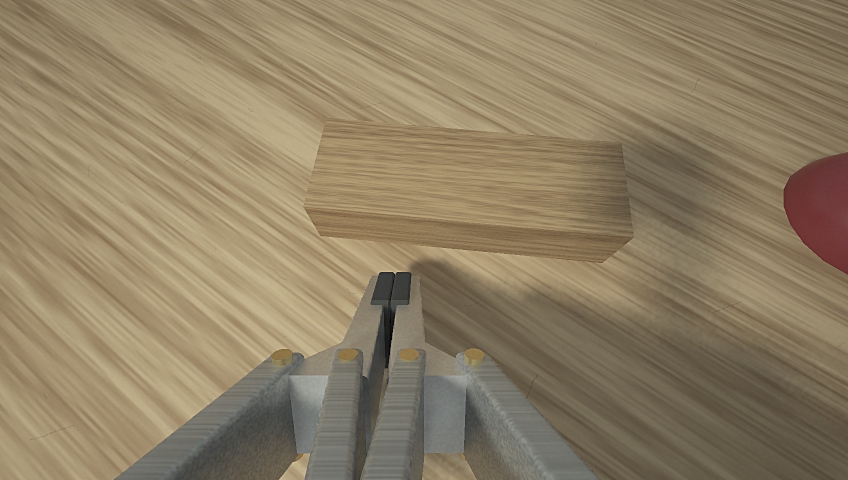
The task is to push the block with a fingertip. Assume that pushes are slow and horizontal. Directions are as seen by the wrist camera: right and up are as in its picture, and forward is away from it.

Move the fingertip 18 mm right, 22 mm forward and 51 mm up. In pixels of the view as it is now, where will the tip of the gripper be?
(440, 178)

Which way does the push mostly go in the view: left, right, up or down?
up

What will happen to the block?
It slides, and turns clockwise by about 15° (seen from above).
